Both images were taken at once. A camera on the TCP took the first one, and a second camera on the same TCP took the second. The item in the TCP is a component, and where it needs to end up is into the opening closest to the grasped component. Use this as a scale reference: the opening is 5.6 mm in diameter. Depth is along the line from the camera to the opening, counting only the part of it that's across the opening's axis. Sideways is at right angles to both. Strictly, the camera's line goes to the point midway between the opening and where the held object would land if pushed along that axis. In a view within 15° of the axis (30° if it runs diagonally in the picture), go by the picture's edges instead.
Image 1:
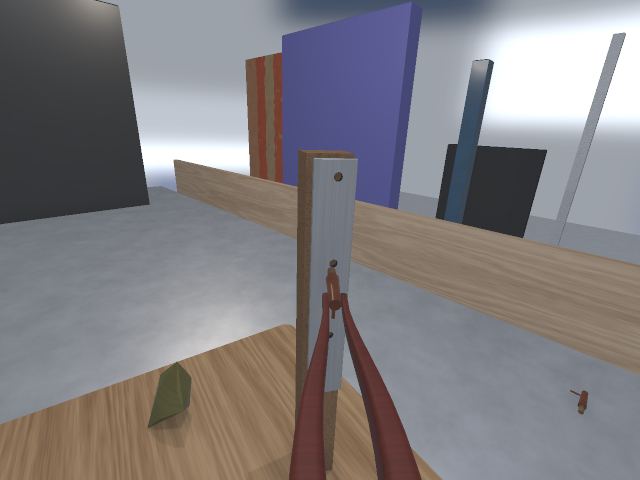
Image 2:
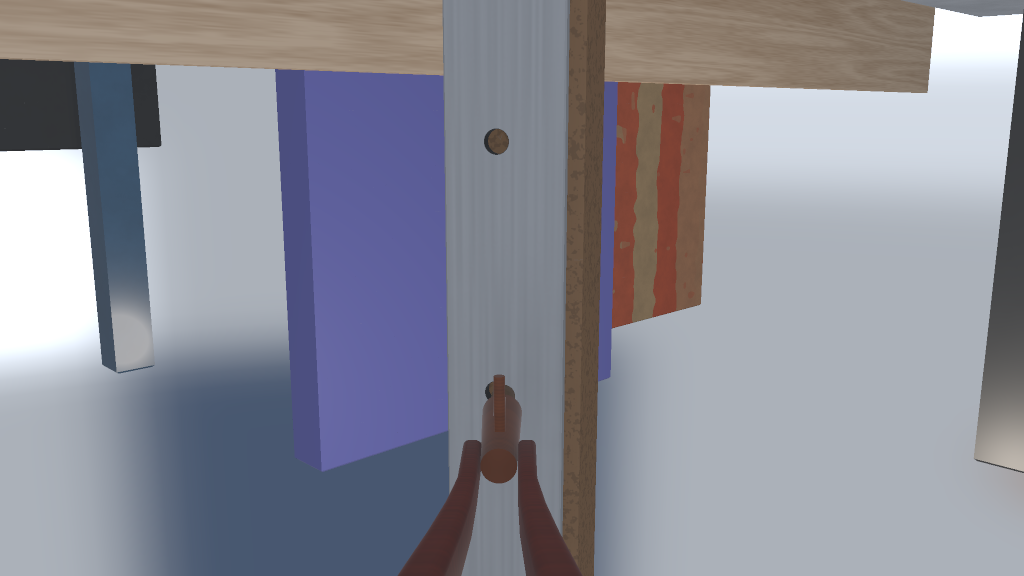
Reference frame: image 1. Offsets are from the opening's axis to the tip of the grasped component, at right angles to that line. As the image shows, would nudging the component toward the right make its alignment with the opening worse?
No
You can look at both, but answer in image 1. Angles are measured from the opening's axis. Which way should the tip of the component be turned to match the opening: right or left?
Left
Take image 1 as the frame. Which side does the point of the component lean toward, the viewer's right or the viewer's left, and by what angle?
The viewer's right, 12°
